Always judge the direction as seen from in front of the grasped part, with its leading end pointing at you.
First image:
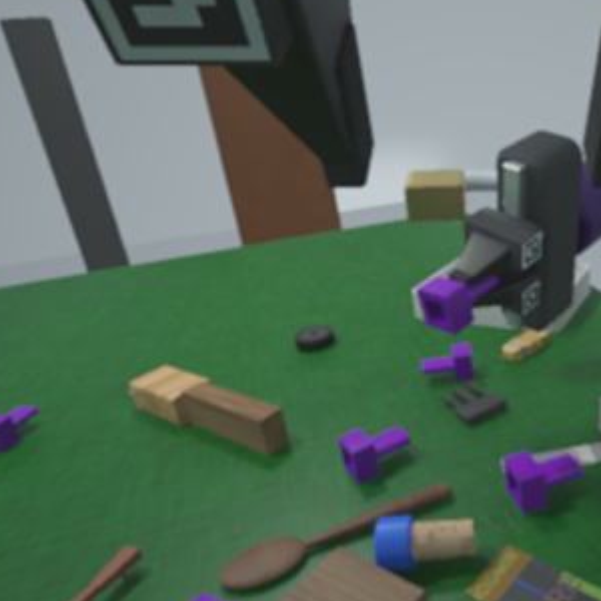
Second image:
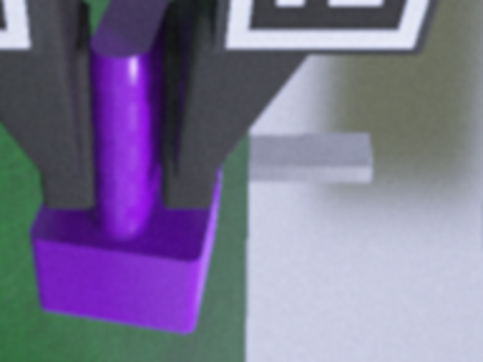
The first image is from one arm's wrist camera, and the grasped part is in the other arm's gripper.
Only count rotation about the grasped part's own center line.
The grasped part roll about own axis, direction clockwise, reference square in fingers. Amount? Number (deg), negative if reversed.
-12.2
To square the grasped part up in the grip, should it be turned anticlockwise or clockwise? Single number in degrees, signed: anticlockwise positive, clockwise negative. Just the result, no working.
-12.2
